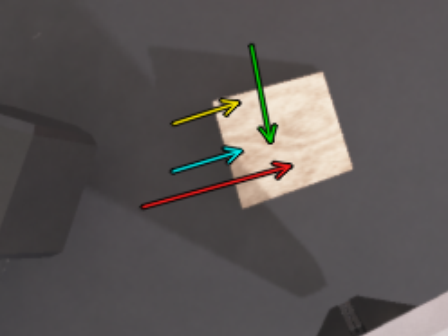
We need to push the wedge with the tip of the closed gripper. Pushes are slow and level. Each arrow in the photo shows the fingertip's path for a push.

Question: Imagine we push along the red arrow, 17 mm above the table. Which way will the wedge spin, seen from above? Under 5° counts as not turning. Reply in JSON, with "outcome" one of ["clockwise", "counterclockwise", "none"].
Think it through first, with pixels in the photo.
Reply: The push goes from (142, 207) to (289, 166).
In the photo, it goes mostly right.
The center of mass is at (270, 140).
The push's line passes below the center of mass.
Pushing right, below the center of mass, turns it counterclockwise.
Answer: {"outcome": "counterclockwise"}
